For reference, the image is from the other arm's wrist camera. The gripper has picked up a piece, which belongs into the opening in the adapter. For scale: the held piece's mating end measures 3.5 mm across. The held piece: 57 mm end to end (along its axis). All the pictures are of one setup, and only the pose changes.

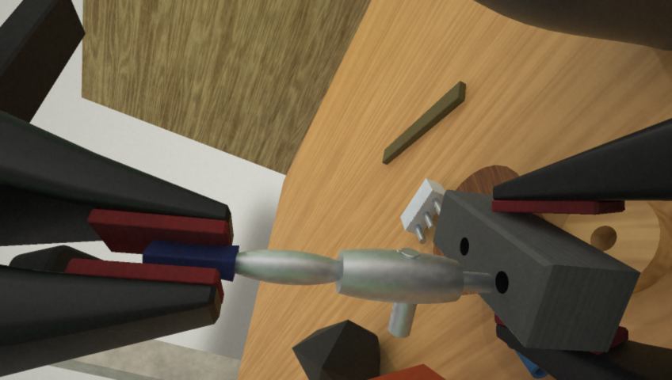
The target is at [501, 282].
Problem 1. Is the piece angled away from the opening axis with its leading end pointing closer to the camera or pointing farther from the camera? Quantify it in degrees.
0°
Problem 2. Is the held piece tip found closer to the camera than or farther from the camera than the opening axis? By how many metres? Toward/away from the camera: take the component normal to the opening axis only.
Farther, 0.0009 m
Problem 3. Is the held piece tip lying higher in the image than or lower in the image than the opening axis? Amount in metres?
Lower, 0.0004 m
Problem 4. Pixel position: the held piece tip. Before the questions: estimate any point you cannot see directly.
[489, 283]
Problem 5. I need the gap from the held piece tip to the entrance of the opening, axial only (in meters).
0.0019 m

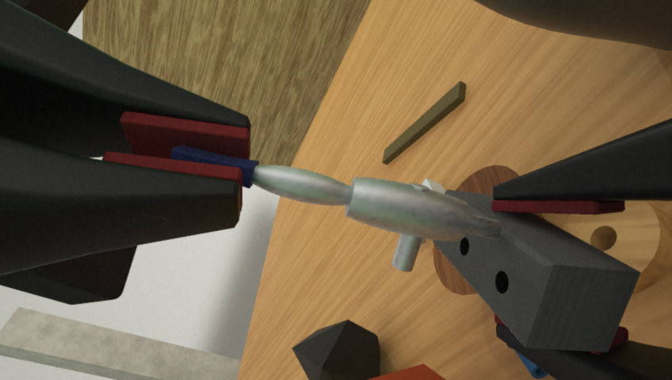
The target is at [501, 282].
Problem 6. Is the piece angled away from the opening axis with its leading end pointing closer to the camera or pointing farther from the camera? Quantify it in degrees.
Closer, 4°
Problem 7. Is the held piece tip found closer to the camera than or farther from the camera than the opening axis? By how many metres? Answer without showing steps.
Farther, 0.0003 m
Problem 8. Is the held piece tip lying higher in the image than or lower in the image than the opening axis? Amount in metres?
Higher, 0.0092 m
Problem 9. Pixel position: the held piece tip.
[496, 229]
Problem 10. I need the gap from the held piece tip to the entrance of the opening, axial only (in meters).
0.0013 m

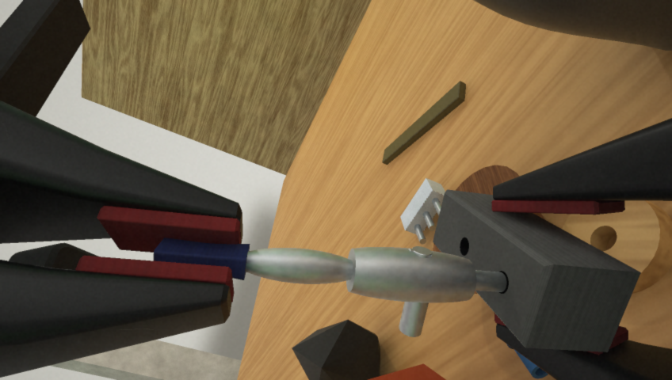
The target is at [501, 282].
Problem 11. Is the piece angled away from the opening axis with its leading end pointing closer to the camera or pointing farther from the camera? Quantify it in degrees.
0°
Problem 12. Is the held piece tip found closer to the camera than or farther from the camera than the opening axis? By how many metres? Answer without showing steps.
0.0000 m
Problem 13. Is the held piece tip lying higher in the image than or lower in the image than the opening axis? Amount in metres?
0.0000 m
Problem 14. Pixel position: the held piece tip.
[500, 282]
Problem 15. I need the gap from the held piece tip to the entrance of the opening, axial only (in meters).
0.0001 m

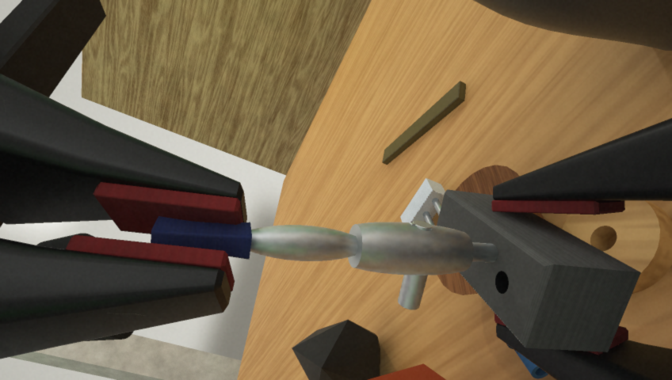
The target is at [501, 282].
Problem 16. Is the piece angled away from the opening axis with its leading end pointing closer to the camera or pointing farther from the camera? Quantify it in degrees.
Farther, 8°
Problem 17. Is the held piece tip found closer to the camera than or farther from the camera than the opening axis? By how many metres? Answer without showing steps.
Farther, 0.0026 m
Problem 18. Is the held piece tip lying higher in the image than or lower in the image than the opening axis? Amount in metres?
Higher, 0.0051 m
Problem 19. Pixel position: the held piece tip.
[491, 253]
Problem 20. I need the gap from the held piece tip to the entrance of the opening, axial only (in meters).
0.0004 m

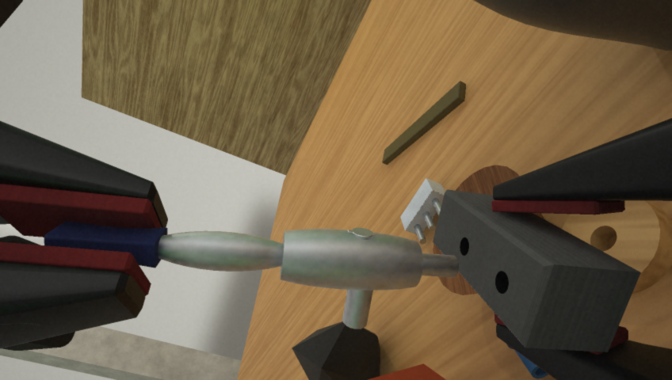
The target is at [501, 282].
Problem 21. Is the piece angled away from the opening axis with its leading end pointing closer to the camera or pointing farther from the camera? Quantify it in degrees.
Farther, 1°
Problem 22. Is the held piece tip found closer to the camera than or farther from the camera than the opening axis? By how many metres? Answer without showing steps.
Closer, 0.0051 m
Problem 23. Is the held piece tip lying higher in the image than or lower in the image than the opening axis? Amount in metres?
Higher, 0.0020 m
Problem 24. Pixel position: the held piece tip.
[453, 266]
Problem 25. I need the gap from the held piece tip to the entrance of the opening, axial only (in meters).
0.0118 m
